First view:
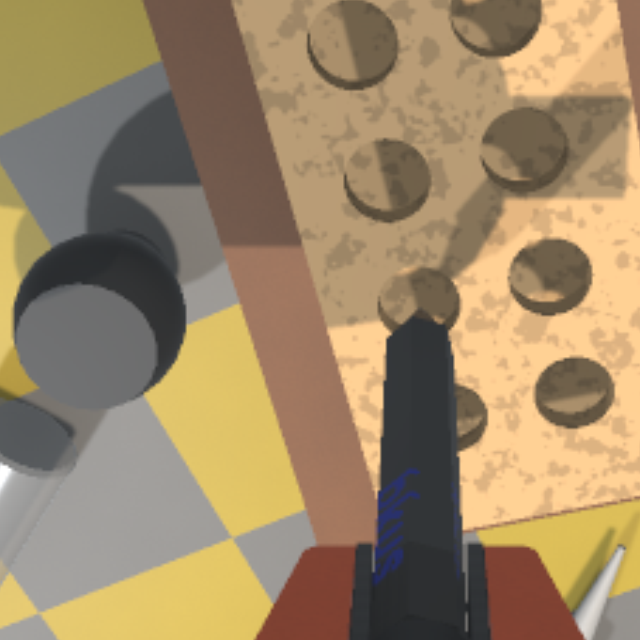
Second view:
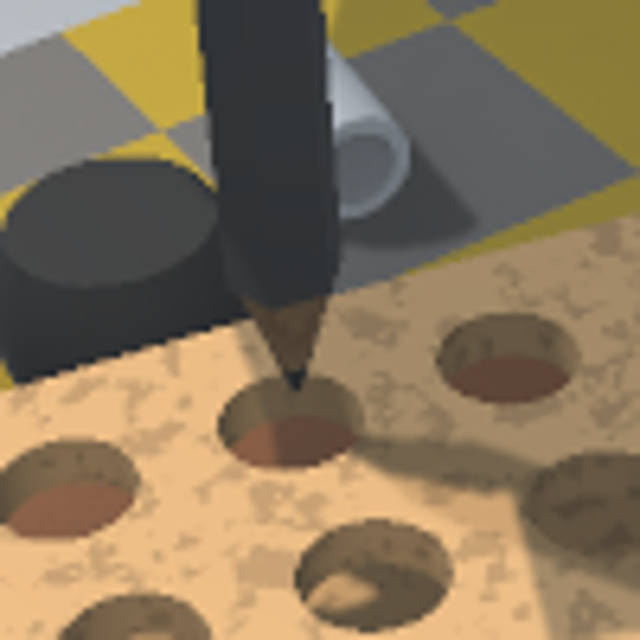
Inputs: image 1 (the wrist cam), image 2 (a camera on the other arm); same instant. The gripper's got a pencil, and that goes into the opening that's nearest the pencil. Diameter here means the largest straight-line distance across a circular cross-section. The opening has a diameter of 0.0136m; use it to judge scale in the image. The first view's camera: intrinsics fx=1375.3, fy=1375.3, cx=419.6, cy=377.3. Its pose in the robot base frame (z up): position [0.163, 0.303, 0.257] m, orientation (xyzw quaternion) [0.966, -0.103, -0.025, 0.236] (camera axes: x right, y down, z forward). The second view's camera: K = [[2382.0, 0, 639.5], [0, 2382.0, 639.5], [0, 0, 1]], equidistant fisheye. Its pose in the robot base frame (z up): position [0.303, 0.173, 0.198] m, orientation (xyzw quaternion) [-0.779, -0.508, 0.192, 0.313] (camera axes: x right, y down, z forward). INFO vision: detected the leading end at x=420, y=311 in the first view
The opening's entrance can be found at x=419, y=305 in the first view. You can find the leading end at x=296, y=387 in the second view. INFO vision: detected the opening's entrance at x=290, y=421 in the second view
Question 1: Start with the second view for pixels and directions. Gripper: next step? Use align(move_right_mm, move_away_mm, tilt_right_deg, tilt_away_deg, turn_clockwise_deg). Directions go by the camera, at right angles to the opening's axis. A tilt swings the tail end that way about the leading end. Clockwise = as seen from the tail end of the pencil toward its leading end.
align(-0.8, 0.2, 0, 0, 0)
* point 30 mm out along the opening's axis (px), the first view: x=418, y=392
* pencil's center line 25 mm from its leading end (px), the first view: x=420, y=383
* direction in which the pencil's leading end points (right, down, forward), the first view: [0.00, -0.46, 0.89]
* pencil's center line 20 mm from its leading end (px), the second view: x=278, y=208
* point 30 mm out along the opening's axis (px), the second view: x=262, y=152
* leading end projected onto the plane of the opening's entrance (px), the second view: x=300, y=421
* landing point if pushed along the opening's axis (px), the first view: x=420, y=300
